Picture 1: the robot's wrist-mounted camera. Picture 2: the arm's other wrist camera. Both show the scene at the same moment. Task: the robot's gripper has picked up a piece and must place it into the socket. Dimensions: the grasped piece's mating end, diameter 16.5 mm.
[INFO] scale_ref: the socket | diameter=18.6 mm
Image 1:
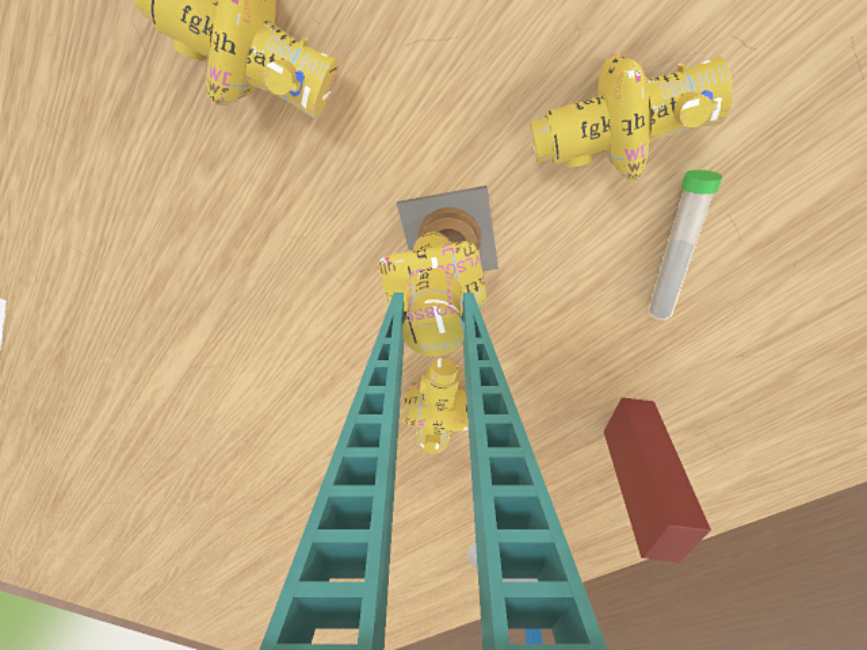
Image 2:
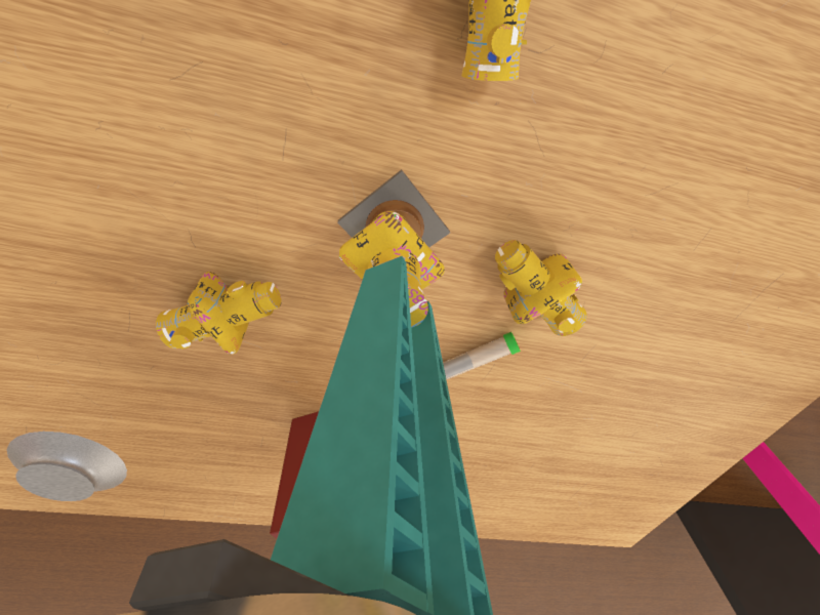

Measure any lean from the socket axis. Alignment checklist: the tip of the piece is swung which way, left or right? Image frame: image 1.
left
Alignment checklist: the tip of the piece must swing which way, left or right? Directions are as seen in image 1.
right
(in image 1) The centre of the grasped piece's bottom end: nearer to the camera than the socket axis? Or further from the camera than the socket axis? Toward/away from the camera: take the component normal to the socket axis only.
further
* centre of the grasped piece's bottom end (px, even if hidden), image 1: x=433, y=246
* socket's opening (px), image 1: x=448, y=245
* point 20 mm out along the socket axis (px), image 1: x=446, y=265
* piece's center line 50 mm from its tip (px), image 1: x=433, y=302
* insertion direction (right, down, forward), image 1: [0.07, -0.60, 0.79]
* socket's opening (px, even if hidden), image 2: x=395, y=235
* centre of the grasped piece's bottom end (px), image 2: x=388, y=224
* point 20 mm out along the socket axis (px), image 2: x=397, y=253
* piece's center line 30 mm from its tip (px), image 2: x=392, y=255
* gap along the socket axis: 0.7 mm
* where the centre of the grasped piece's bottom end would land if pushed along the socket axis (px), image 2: x=388, y=223
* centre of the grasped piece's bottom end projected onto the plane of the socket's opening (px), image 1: x=433, y=245
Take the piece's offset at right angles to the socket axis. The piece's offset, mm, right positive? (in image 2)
-3.1 mm
